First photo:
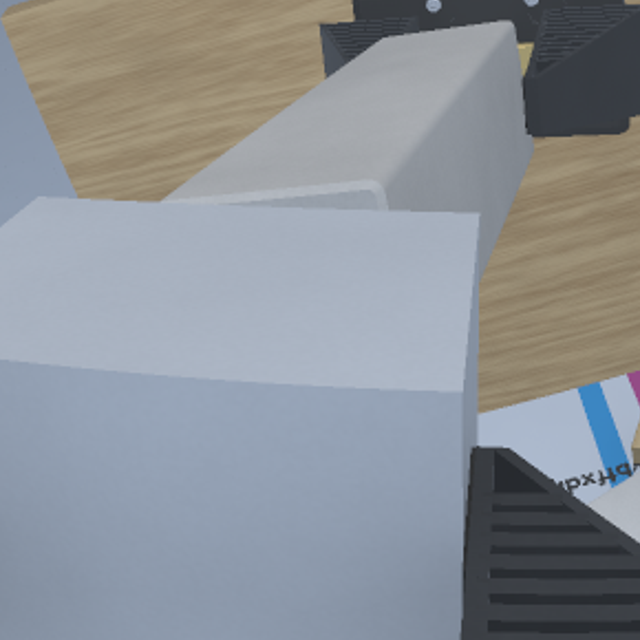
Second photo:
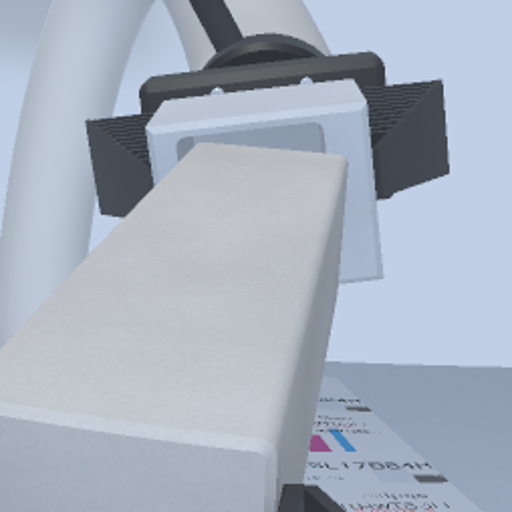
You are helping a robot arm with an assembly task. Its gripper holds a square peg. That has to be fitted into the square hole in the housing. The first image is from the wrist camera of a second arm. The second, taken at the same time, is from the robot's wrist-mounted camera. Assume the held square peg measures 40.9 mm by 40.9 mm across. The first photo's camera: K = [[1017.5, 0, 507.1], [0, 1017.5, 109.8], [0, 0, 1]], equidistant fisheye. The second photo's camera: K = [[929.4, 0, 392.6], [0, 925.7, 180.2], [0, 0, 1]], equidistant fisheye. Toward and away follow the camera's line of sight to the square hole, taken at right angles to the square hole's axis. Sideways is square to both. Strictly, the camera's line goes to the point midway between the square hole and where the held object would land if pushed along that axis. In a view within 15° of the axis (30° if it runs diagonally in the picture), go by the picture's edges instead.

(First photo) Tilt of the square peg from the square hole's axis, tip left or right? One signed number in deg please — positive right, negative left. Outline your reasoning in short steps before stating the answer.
Tip at (286, 311)
50 mm back along its center line: (369, 206)
If it were straight, that would be at (336, 206)
The difference has a component of 29.4 px right
At about 4.81 px/mm, that's 29.4 / 4.81 = 6.1 mm
Its tail end leans asin(6.1 / 50) = 7° that way, so its tip points left
Answer: -7

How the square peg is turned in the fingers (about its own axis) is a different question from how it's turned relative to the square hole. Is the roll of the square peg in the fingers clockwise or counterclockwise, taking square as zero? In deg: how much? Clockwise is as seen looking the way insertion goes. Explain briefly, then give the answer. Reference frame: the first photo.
Across its tip, its midline runs from (259, 200) to (313, 412)
Square in the fingers, that would run from (268, 200) to (305, 412)
So it's rolled about 4° clockwise
Answer: 4 degrees clockwise

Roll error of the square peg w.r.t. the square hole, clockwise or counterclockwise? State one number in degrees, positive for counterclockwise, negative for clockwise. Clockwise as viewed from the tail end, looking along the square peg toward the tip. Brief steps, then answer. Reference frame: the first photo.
Across its tip, its midline runs from (259, 200) to (313, 412)
Matched to the square hole, that would run from (279, 200) to (294, 411)
So it's rolled about 10° clockwise
Answer: -10

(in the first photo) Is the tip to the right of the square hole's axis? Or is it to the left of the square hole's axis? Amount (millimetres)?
2.1 mm left

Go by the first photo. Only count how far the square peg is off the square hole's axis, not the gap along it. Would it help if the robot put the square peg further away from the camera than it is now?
No

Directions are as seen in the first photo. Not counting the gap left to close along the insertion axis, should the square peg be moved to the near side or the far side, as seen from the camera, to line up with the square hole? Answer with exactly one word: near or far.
near

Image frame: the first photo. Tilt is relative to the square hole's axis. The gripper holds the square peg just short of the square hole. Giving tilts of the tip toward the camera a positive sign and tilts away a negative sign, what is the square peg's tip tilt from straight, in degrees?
-4°

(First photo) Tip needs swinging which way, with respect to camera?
Toward the camera.
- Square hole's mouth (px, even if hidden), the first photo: (278, 361)
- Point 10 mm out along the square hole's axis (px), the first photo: (292, 330)
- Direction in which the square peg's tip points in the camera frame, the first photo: [-0.15, 0.25, -0.96]
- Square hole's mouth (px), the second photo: (257, 201)
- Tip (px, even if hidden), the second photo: (266, 221)
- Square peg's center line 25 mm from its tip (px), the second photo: (252, 252)
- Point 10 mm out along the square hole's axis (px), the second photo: (257, 210)
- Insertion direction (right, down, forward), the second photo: [-0.13, -0.25, 0.96]
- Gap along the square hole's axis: 18.4 mm
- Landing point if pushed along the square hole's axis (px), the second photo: (267, 203)
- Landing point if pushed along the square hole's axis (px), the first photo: (261, 365)
